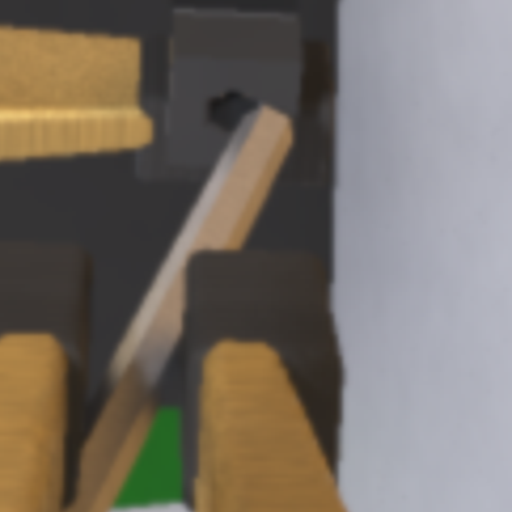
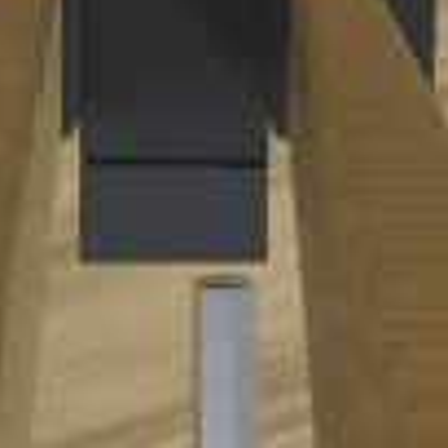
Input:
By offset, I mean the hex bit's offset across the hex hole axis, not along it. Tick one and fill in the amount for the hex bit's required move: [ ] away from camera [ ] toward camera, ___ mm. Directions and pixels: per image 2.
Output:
Toward camera, 3 mm

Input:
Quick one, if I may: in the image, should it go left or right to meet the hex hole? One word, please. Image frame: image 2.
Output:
left

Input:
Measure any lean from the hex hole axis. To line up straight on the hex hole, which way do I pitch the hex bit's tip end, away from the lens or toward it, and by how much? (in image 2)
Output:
Toward the lens, 19°

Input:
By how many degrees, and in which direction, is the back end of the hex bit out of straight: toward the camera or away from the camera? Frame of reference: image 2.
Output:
19°, toward the camera

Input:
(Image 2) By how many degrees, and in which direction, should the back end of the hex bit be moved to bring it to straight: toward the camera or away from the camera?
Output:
19°, away from the camera
